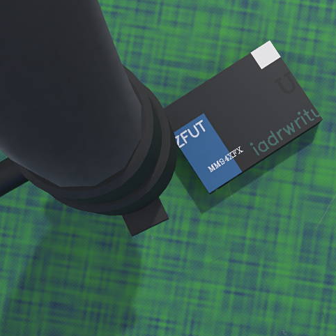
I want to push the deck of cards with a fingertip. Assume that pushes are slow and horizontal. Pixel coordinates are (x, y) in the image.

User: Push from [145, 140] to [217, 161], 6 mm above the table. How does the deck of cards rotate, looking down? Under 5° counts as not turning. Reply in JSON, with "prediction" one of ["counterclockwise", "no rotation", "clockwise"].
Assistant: {"prediction": "counterclockwise"}
